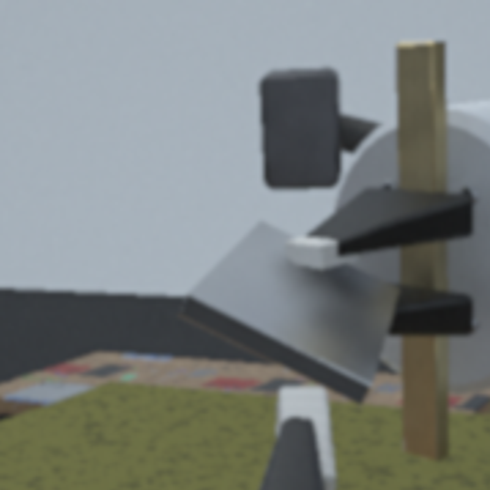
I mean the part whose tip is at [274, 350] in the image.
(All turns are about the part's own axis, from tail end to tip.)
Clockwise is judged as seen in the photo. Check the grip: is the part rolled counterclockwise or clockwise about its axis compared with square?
clockwise
